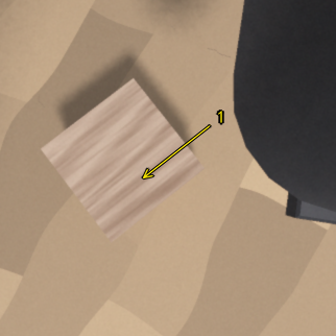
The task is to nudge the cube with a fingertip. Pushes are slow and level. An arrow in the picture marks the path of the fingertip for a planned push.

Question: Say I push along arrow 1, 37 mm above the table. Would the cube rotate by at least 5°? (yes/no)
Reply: yes
